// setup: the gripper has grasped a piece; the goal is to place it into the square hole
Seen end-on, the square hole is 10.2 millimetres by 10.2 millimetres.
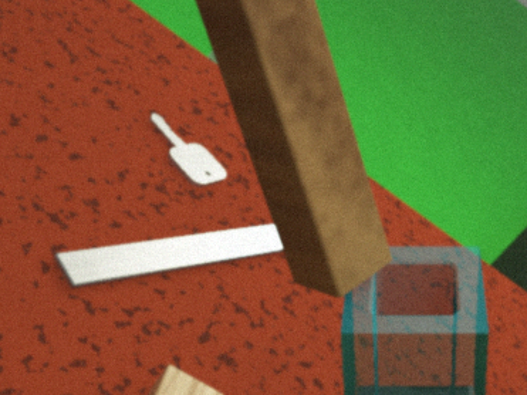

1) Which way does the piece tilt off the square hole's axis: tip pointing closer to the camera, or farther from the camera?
Closer

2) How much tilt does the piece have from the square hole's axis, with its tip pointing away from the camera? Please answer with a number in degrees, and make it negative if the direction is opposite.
-8

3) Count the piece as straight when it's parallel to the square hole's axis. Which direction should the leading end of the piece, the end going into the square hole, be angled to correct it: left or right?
left

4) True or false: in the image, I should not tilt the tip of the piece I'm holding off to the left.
False

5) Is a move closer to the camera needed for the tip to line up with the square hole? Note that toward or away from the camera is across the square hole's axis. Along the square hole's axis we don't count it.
Yes

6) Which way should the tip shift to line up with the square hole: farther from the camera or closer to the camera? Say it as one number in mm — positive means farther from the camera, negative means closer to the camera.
-1.6

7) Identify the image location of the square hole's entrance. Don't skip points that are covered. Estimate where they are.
[414, 287]

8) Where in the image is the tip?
[342, 270]

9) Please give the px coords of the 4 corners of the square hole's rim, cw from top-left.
[375, 262], [454, 262], [457, 313], [371, 313]

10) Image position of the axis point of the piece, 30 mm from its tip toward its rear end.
[268, 40]

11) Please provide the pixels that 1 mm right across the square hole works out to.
8.1

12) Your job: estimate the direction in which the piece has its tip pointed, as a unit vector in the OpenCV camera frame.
[0.24, 0.89, 0.38]

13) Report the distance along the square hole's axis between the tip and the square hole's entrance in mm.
1.7 mm

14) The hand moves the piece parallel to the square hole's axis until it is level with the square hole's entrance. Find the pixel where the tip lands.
[343, 281]
